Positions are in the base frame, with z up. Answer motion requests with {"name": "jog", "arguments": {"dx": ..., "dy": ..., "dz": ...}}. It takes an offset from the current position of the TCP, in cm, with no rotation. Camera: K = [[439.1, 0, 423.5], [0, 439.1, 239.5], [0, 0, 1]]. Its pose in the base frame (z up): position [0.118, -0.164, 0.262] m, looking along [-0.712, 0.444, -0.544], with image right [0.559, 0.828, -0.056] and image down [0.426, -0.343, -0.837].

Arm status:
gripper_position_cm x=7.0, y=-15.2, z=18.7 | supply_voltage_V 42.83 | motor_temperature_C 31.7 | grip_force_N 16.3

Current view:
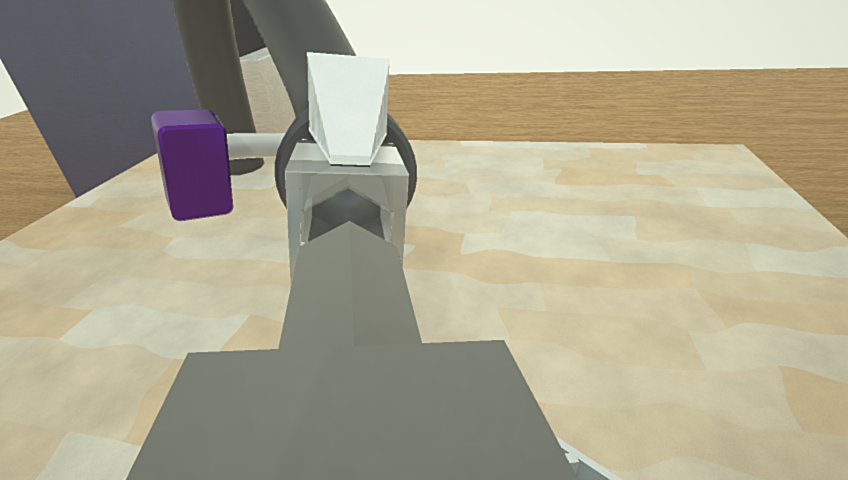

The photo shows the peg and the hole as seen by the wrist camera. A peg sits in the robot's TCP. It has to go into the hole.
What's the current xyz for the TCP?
x=7.0, y=-15.2, z=18.7

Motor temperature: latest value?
31.7 C

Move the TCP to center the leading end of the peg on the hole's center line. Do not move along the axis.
{"name": "jog", "arguments": {"dx": 0.0, "dy": 0.1, "dz": 0.3}}
